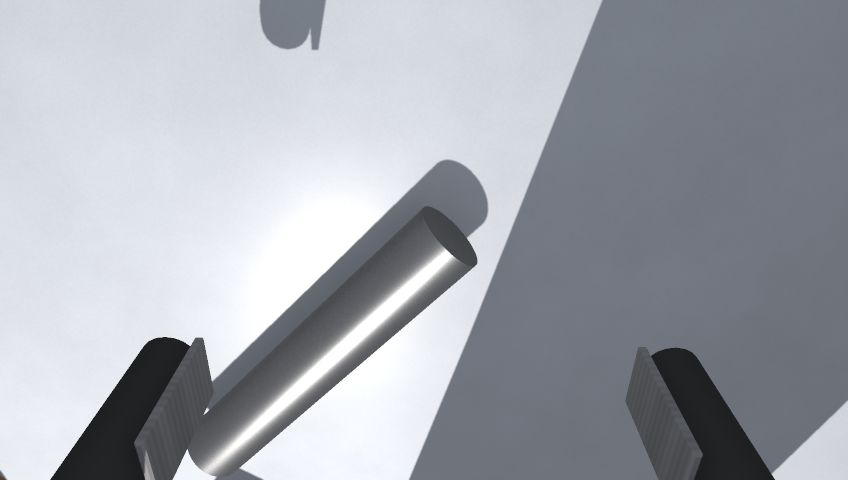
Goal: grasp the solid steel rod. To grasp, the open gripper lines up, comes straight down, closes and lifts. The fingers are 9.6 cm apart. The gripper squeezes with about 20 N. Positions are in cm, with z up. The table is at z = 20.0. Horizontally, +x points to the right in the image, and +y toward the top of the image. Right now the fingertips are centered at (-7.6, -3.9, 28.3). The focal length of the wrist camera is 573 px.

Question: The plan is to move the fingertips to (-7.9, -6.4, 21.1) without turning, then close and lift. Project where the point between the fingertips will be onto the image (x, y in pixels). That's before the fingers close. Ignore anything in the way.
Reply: (414, 290)

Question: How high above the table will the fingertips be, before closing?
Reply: 1.1 cm

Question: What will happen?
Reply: It swings in the fingers, since they grip too far from its center of mass.
